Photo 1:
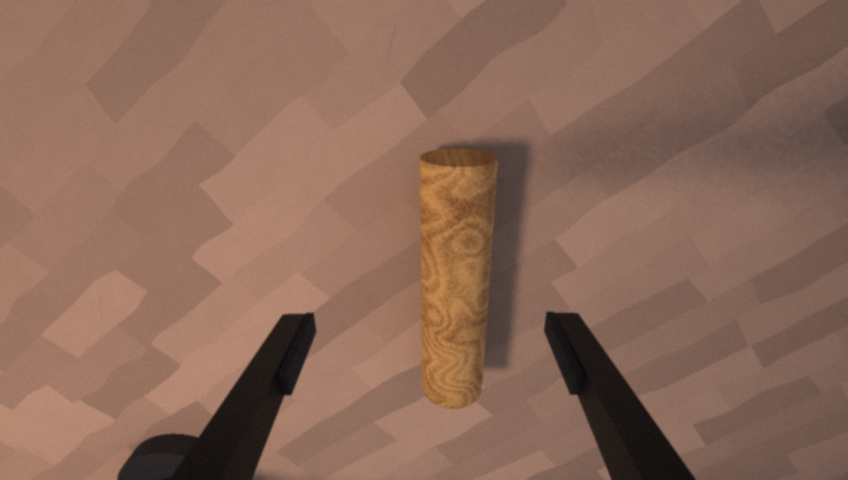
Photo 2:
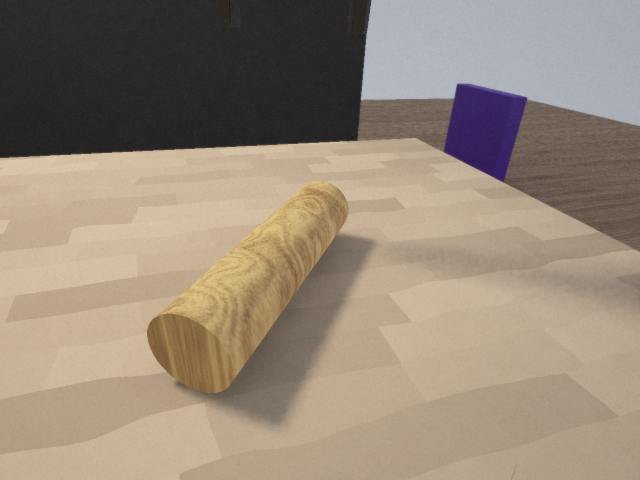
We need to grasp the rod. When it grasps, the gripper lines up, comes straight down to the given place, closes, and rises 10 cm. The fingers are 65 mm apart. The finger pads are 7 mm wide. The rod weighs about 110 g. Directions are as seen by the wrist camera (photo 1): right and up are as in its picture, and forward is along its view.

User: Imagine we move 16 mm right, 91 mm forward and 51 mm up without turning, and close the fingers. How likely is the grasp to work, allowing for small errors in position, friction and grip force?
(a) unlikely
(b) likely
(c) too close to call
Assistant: c
